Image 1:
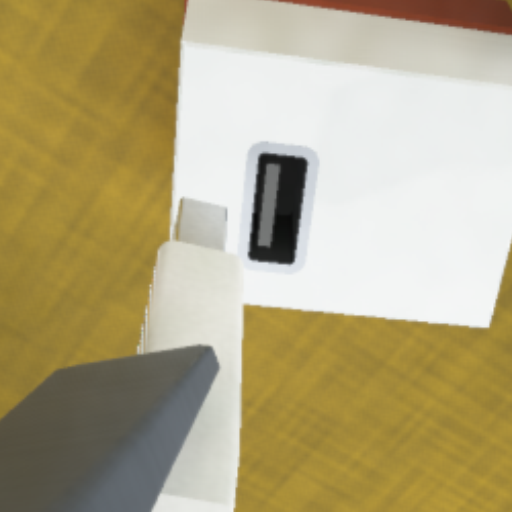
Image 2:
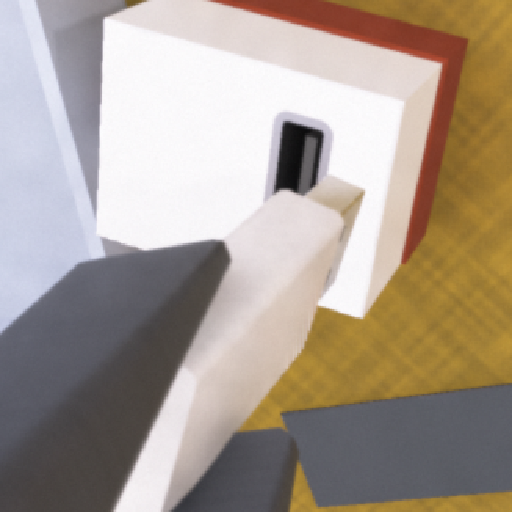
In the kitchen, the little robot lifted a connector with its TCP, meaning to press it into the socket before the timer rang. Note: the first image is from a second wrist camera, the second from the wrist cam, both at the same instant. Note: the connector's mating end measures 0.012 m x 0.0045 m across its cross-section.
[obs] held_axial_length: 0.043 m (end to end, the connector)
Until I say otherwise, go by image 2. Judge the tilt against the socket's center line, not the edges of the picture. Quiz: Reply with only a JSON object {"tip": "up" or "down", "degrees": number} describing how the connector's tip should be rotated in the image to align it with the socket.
{"tip": "up", "degrees": 2}
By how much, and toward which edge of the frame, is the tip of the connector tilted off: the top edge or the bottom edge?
2° toward the bottom edge
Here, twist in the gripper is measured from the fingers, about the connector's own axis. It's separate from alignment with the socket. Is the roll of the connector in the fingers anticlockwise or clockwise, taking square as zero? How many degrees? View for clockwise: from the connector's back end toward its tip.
30° clockwise
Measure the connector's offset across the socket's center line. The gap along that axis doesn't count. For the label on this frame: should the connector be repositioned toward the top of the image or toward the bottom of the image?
Top
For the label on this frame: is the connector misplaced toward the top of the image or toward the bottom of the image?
Bottom
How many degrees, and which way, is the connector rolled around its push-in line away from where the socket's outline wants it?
8° clockwise.
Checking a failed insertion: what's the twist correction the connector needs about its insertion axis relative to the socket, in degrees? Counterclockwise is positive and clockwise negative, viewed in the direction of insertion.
8°
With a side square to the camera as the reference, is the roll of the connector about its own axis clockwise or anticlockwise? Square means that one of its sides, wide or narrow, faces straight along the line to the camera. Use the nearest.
Anticlockwise
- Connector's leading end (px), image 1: (192,254)
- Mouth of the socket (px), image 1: (277,210)
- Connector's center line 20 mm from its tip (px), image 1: (180,375)
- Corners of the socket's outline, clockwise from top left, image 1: (258,151), (308,157), (294,265), (247,260)
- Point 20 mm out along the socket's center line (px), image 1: (279,307)
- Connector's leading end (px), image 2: (331,229)
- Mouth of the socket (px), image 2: (296,175)
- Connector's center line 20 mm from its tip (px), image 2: (259,305)
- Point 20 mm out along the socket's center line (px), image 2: (226,240)
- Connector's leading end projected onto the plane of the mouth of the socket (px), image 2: (363,193)
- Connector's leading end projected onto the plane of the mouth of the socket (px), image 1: (197,203)
